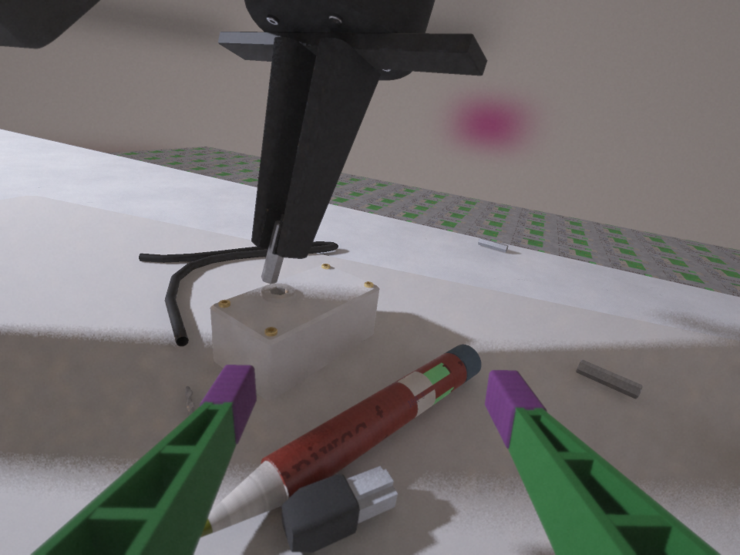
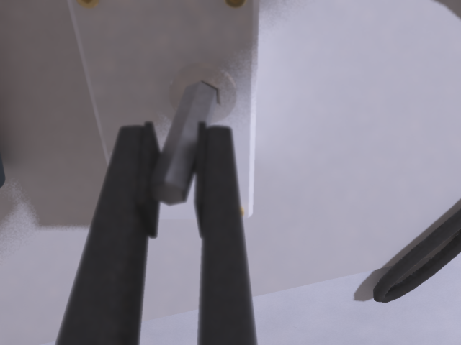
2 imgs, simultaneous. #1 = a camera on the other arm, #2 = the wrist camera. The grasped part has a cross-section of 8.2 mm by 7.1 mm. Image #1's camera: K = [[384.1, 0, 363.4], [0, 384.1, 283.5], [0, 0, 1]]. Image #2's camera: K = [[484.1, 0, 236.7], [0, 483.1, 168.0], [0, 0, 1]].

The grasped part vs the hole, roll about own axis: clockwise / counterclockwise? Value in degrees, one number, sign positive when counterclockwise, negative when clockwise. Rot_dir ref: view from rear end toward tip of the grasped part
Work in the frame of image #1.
0

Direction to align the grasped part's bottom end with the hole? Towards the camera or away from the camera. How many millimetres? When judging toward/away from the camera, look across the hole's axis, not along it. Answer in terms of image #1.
Away, 3.6 mm

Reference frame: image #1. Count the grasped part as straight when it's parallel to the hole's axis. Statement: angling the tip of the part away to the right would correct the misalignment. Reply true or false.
true

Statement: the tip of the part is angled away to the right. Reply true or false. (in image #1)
false
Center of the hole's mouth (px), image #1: (278, 290)
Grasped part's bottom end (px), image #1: (268, 280)
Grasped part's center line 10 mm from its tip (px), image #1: (273, 262)
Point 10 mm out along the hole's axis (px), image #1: (278, 272)
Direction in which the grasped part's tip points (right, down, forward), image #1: [-0.33, 0.85, 0.41]
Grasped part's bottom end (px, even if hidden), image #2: (201, 93)
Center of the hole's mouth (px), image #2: (202, 97)
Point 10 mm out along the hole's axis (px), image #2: (200, 120)
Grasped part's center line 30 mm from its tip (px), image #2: (167, 194)
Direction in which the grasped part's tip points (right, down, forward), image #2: [0.18, -0.76, 0.63]
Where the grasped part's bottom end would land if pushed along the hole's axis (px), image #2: (203, 76)
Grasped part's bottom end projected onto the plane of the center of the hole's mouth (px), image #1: (268, 293)
